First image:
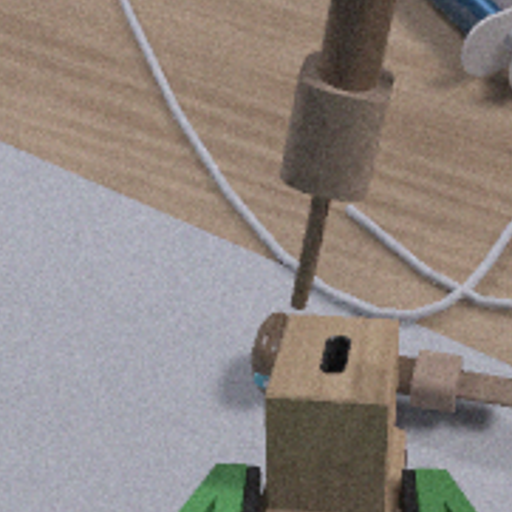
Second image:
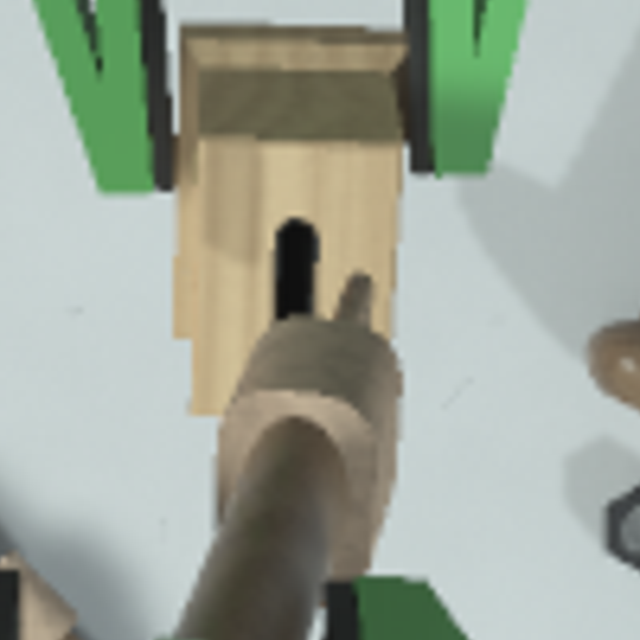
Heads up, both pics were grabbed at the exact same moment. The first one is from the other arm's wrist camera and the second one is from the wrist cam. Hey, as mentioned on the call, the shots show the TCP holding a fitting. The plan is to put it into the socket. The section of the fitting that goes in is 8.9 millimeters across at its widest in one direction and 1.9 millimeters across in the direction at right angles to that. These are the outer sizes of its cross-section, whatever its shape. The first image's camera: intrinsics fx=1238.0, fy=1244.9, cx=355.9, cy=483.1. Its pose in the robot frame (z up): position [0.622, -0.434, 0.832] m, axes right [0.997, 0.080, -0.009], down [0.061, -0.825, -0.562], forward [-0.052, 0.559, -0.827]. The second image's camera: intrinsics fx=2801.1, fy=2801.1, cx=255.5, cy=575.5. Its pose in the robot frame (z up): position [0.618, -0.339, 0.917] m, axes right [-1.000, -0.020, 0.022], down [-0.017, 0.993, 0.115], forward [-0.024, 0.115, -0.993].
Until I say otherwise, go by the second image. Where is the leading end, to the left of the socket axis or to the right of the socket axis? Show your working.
Leading end at [358, 329], socket at [294, 285]
Gap along the axis ≈ 7.7 mm
Pushed straight in, it lands at [353, 286]
Its miss has a component of 58.1 px to the right
Scale that way ≈ 13.97 px/mm
Offset = 58.1 / 13.97 = 4.2 mm
Answer: right

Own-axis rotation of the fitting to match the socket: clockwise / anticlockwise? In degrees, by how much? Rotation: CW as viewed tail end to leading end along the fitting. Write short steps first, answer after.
Across its leading end, its midline runs from [345, 328] to [371, 330]
Matched to the socket, that would run from [345, 328] to [371, 330]
So it's rolled about 0°
Answer: 0°

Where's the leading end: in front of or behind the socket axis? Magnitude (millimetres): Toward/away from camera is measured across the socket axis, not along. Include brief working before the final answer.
The second image: leading end at [358, 329], socket at [294, 285]
The first image: leading end at [301, 294], socket at [335, 354]
Let g be the gap along the axis, d the offset away from the second image's camera, and s the offset to the right in the second image
s ≈ 4.2 mm
In the second image it looks 3.4 mm out along the axis: 0.38 g + 0.92 d - 0.02 s = 3.4
In the first image it looks 7.0 mm out along the axis: 0.88 g + 0.47 d - 0.02 s = 7.0
Solving: g = 7.7 mm, d = 0.6 mm
Answer: behind, 0.6 mm
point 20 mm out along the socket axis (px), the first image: [337, 196]
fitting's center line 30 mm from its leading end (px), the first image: [355, 40]
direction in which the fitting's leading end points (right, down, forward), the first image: [-0.21, 0.81, 0.55]
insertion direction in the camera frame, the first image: [-0.02, 0.83, 0.56]
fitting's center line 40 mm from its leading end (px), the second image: [253, 610]
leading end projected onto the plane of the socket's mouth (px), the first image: [301, 352]
